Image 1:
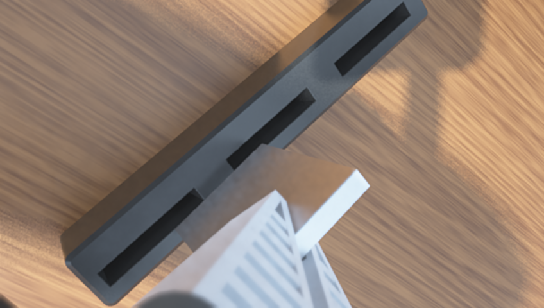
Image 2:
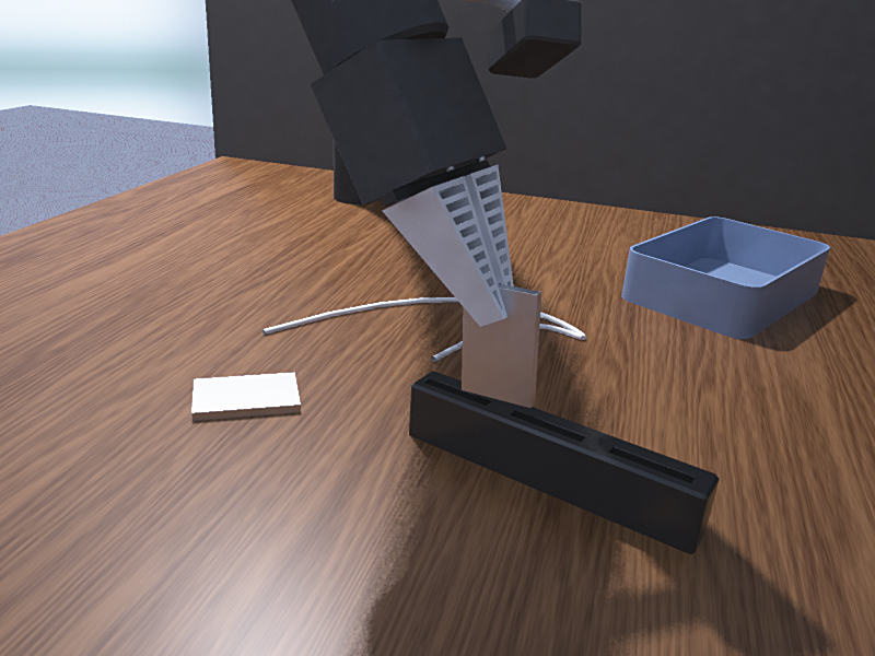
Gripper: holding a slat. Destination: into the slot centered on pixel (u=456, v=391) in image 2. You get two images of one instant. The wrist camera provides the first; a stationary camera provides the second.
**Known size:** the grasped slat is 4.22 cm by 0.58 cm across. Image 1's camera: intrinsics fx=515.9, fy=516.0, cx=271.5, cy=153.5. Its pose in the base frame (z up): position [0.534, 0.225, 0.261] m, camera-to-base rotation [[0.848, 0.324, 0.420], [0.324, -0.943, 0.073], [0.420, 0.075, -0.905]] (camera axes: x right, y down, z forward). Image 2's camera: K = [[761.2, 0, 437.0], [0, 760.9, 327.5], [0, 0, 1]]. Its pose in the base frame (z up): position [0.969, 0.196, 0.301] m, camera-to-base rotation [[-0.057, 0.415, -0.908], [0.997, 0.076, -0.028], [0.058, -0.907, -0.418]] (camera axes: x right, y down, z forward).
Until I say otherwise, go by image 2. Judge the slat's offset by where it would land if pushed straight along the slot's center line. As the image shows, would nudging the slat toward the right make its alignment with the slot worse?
Yes
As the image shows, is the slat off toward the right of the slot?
Yes
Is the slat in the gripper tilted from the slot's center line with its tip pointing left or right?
Right
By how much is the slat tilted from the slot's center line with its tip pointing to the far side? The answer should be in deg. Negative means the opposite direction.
-2
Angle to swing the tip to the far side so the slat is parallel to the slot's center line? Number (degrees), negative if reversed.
2
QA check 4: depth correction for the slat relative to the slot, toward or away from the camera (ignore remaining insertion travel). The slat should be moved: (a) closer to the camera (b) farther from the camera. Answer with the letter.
b
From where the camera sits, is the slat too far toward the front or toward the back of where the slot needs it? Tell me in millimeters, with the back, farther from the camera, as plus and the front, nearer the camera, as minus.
-15.6 mm
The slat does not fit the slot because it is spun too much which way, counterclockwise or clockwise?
counterclockwise
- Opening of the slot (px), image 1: (153, 235)
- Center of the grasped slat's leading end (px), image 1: (224, 191)
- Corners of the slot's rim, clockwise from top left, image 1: (97, 273), (194, 187), (205, 200), (110, 286)
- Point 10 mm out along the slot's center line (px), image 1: (159, 242)
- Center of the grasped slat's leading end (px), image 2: (497, 396)
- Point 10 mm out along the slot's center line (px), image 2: (458, 376)
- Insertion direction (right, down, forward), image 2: [-0.06, 0.91, 0.42]
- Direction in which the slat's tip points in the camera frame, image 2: [-0.01, 0.92, 0.38]
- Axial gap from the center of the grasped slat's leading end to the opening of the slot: 7.8 mm
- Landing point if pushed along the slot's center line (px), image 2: (496, 409)
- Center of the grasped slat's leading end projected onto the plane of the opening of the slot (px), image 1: (217, 188)
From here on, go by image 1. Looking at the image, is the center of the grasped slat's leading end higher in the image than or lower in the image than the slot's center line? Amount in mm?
15.2 mm higher
